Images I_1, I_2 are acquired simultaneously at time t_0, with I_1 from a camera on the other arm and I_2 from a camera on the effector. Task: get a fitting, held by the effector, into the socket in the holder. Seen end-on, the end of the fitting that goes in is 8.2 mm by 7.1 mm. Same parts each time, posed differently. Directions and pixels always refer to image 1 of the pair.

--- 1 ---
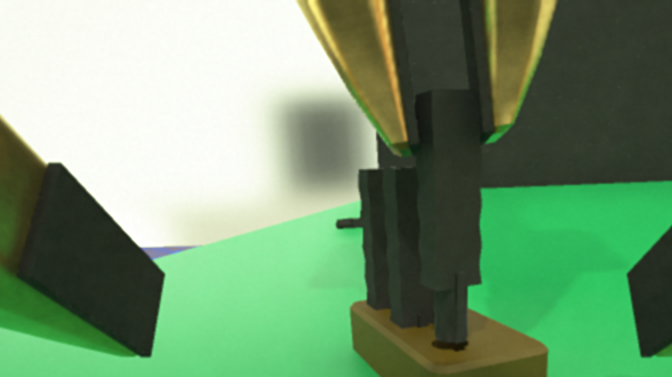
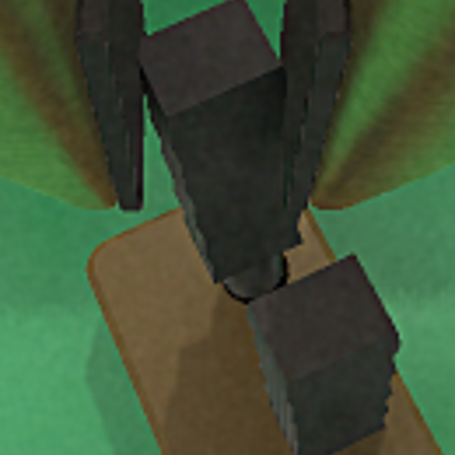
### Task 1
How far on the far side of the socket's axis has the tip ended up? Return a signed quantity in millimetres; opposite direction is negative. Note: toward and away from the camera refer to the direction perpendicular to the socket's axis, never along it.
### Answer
0.2
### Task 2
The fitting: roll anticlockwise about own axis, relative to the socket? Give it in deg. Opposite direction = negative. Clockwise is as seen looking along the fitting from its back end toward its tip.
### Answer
0
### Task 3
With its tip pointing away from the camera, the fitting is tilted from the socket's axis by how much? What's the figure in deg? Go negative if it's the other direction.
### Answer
0

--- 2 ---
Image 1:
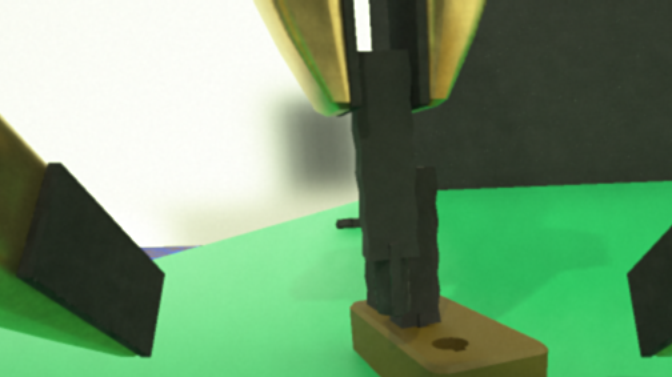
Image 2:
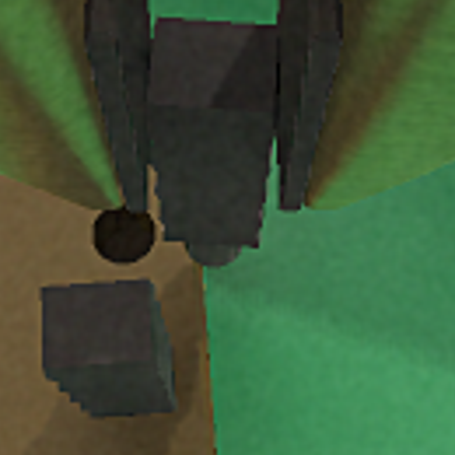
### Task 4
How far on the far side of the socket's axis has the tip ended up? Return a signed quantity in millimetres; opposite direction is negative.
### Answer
-1.0
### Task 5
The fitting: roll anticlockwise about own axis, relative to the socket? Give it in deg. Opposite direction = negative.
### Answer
-9
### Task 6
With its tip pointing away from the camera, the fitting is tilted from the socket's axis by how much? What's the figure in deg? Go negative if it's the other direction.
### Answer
1
